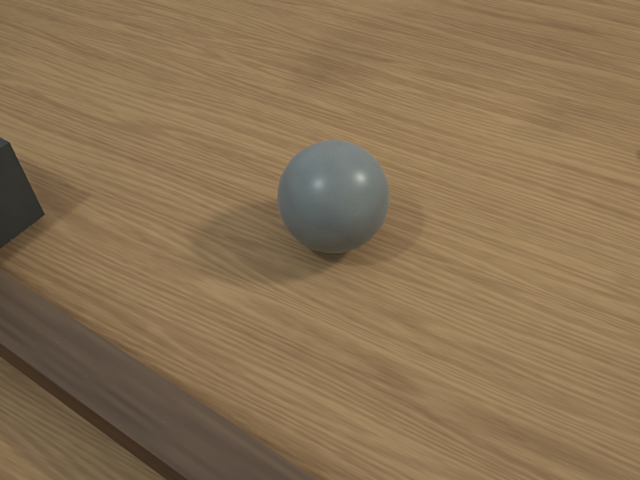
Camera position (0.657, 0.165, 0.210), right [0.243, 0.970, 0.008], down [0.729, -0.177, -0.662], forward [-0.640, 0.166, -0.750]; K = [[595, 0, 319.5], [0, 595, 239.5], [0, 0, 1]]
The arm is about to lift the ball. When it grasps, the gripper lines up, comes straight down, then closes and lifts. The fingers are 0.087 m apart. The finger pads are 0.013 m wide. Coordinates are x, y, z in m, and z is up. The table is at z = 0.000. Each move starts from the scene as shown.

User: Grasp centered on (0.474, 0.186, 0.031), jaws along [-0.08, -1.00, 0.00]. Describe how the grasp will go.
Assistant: A finger hits the ball on the way in.

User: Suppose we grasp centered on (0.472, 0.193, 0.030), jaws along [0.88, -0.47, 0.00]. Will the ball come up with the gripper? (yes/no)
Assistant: no

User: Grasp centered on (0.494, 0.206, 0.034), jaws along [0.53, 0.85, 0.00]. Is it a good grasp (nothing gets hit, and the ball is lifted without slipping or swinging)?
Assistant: No
